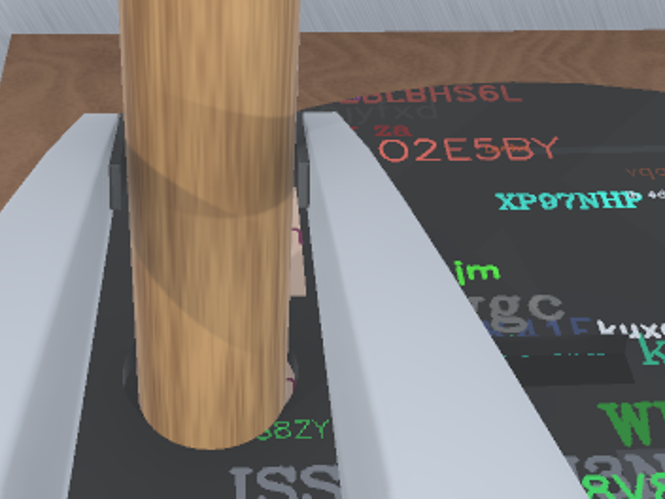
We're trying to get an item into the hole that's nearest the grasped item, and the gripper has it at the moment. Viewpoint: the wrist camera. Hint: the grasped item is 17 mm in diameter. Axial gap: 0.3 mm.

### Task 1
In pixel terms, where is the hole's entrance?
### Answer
[210, 369]
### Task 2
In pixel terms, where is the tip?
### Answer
[212, 390]
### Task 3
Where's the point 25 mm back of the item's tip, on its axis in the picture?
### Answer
[211, 225]
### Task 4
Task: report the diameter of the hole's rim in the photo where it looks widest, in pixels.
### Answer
174
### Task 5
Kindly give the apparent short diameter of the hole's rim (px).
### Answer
128
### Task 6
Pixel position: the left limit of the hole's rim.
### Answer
[122, 372]
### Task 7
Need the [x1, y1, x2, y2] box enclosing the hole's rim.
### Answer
[123, 308, 297, 437]
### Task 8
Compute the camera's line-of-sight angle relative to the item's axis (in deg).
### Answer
42.0
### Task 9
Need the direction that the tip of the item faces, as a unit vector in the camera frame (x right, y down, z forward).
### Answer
[-0.04, 0.83, 0.55]
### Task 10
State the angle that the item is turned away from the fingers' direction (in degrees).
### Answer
73.4
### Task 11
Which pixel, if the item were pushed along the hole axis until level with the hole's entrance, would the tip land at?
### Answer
[212, 392]
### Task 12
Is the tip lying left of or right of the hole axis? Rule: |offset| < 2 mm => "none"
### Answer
none
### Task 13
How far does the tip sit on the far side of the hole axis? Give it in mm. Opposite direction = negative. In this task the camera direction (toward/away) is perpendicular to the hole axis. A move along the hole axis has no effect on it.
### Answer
-3.5
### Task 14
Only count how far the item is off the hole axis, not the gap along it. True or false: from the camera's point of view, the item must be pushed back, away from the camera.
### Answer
True
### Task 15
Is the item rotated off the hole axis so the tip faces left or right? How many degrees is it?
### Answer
0.1° left
